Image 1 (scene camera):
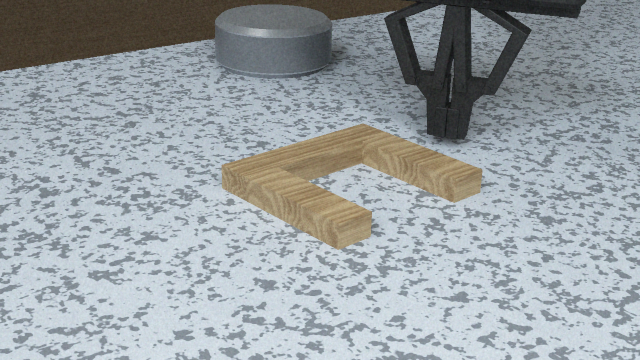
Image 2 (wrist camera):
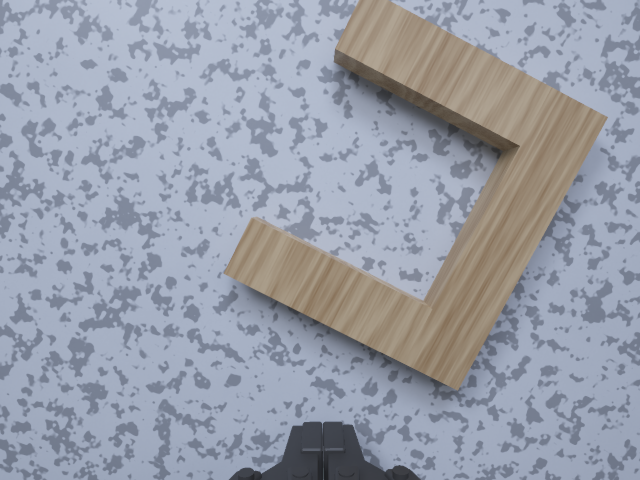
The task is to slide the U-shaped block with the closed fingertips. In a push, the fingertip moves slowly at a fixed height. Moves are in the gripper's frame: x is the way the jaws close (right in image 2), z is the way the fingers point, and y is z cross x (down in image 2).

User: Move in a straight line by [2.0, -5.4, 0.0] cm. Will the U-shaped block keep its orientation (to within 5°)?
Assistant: Yes.
